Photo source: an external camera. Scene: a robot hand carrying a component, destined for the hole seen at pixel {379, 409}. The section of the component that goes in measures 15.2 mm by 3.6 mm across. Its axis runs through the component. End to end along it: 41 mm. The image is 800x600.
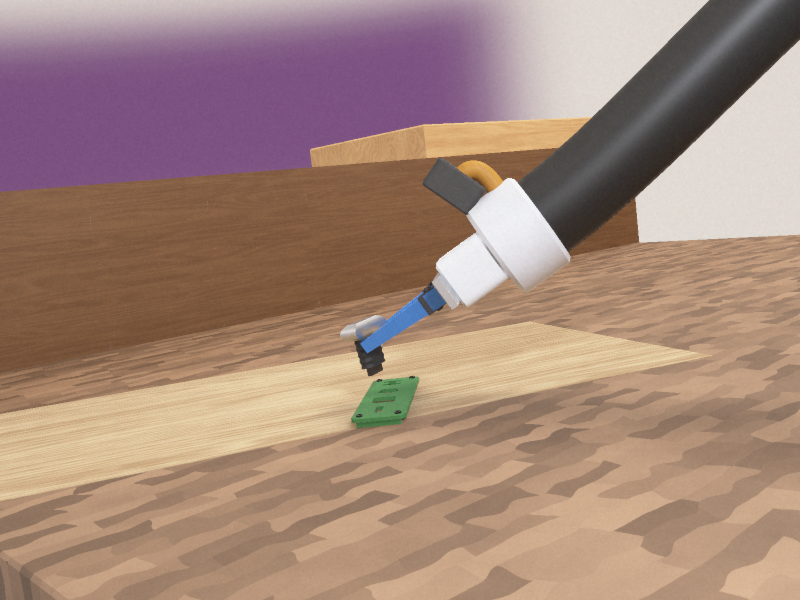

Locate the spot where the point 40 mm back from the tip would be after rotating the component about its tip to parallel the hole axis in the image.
(369, 320)
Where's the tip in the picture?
(375, 373)
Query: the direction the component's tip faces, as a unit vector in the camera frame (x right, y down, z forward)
[0.26, 0.96, 0.10]
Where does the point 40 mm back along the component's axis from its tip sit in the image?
(361, 321)
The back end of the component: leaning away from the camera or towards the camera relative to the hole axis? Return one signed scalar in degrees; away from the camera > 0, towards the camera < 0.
1
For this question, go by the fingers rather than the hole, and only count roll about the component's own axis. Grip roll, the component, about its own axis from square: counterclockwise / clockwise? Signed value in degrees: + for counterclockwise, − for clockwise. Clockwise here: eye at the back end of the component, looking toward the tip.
-27
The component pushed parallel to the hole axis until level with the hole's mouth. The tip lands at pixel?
(378, 391)
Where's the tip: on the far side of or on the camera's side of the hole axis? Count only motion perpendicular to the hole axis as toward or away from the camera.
far side
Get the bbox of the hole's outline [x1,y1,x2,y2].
[373, 405, 384, 412]
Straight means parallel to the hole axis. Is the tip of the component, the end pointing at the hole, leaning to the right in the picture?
Yes
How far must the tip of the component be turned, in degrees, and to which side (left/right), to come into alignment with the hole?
8 degrees, left
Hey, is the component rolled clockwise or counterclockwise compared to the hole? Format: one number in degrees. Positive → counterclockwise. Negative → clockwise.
-27
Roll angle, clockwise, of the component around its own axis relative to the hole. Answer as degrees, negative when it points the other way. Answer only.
27
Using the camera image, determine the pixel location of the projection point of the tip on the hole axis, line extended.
(376, 388)
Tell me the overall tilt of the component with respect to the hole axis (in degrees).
8 deg
